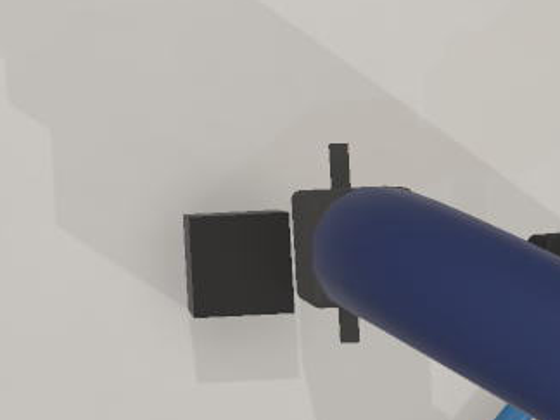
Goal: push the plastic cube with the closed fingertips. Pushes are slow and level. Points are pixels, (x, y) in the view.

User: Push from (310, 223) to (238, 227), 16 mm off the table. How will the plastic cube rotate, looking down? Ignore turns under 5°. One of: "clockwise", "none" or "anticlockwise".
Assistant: anticlockwise
